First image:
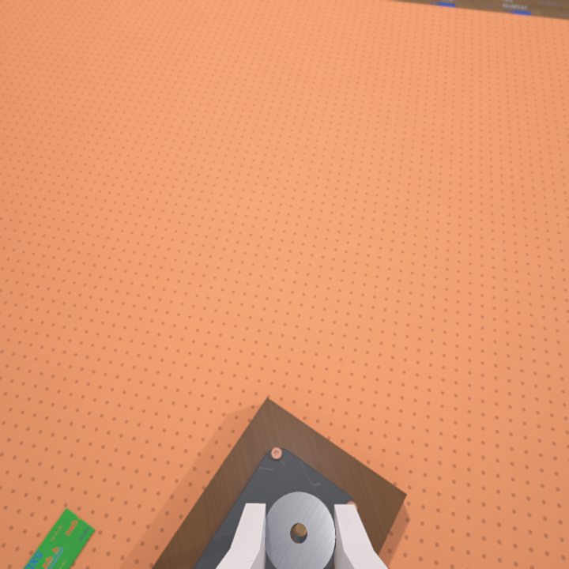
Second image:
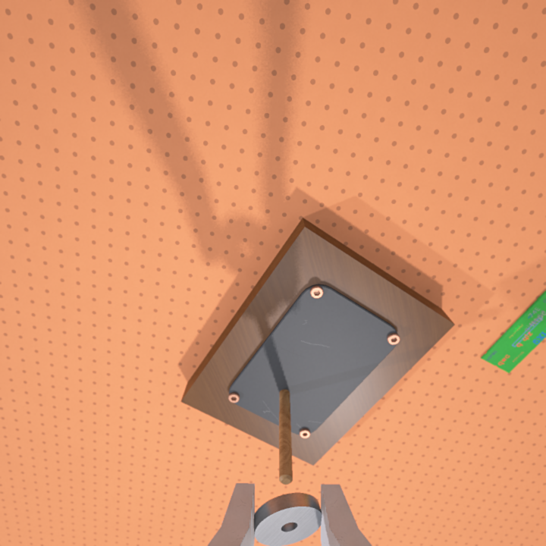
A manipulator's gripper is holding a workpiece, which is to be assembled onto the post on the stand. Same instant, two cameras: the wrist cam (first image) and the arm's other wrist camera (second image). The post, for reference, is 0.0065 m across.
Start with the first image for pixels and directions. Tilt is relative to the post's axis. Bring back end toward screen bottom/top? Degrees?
Toward screen bottom, 6°
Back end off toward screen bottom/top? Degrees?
Toward screen top, 6°
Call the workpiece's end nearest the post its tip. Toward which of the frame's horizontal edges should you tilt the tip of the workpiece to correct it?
Toward the top edge
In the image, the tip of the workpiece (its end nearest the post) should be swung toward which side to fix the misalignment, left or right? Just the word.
left
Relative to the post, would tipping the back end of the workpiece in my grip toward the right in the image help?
Yes
